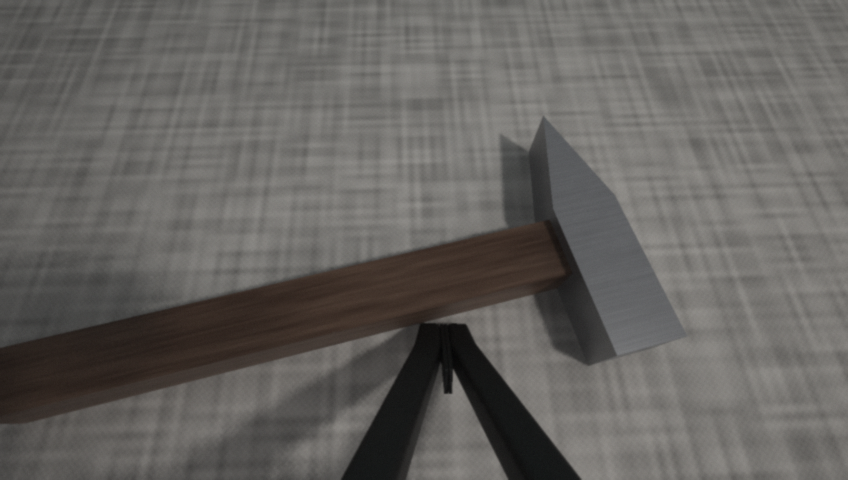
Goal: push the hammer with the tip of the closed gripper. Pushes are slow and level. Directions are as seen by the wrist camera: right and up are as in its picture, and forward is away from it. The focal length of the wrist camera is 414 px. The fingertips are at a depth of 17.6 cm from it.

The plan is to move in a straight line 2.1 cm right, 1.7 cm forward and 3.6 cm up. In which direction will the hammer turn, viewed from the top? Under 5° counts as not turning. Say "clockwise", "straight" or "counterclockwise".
clockwise
